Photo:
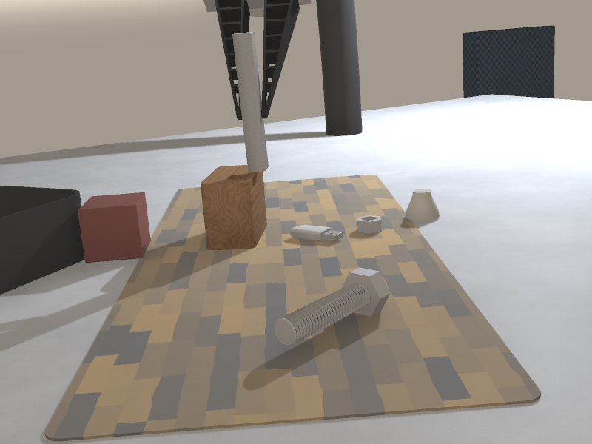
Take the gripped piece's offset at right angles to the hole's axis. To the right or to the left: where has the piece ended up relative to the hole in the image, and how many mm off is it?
To the right, 17.0 mm

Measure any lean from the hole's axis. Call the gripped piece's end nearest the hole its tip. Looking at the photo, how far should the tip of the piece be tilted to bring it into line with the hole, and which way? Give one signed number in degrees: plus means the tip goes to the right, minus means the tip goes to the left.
-2°

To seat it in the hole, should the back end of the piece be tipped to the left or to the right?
right

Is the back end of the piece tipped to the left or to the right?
left
